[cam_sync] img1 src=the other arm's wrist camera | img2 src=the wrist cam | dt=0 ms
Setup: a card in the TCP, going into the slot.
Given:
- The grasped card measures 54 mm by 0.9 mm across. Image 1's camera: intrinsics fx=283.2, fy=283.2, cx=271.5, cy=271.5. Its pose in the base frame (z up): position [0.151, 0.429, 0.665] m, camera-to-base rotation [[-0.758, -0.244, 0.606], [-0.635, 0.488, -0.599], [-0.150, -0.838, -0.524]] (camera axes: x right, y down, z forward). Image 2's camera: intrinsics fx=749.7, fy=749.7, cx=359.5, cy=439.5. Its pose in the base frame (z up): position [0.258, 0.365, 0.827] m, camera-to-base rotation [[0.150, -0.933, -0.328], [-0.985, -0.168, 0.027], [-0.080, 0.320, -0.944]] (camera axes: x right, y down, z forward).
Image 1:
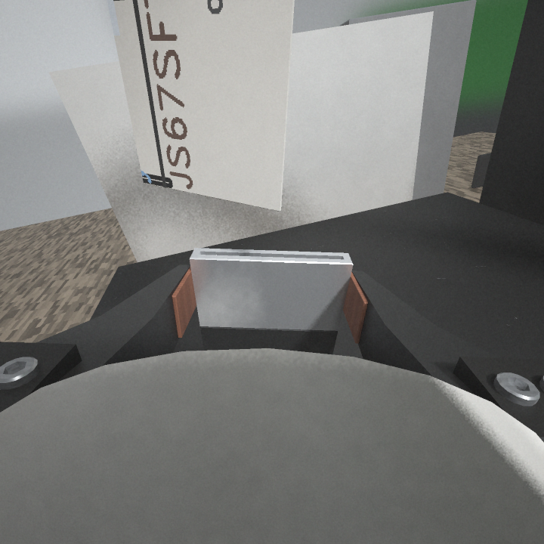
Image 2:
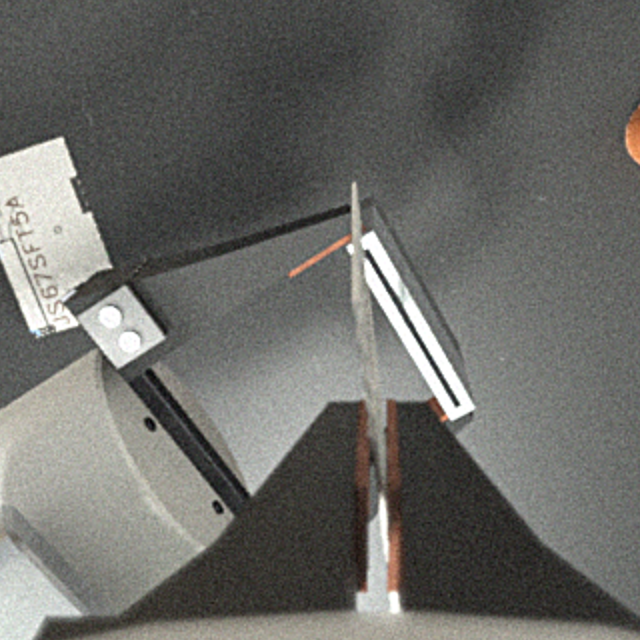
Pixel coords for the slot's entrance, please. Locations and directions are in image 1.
(271, 255)
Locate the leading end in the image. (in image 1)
(206, 195)
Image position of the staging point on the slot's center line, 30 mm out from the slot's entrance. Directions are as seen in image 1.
(274, 176)
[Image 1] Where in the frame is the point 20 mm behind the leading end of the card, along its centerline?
(200, 129)
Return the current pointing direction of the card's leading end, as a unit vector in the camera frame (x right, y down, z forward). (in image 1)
[-0.04, 0.84, 0.54]
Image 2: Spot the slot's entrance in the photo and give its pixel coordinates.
(414, 332)
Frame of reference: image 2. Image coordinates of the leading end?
(367, 295)
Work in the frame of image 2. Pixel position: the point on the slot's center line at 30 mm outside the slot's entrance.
(419, 374)
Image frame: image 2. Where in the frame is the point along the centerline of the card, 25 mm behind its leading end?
(369, 330)
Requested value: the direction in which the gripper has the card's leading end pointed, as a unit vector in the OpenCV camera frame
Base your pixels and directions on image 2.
[-0.01, -0.48, 0.88]
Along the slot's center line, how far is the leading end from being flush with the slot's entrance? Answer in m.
0.0233 m
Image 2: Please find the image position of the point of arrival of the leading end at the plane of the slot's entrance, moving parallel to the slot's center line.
(368, 268)
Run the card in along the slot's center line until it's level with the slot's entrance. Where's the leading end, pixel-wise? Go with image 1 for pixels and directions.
(212, 255)
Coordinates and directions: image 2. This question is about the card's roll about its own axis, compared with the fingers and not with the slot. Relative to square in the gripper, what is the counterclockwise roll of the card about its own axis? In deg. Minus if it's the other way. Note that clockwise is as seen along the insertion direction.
6.3
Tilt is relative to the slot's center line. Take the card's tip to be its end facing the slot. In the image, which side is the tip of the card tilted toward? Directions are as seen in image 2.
Left
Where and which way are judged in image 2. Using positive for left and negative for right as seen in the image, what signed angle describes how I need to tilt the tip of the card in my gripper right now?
-1.7°
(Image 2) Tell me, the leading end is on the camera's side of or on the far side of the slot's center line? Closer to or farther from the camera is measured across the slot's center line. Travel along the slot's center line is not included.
Camera's side
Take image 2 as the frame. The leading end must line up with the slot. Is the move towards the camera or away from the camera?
Away
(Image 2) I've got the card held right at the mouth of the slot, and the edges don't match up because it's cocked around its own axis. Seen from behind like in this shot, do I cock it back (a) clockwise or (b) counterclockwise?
b
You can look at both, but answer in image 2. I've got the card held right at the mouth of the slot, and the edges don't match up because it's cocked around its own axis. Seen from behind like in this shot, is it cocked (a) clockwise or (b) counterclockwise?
a
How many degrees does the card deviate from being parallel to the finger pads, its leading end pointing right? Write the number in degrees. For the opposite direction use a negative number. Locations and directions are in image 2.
-1.7
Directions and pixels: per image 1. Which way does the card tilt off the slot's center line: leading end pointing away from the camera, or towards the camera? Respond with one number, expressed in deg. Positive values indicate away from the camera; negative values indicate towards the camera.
-1.4
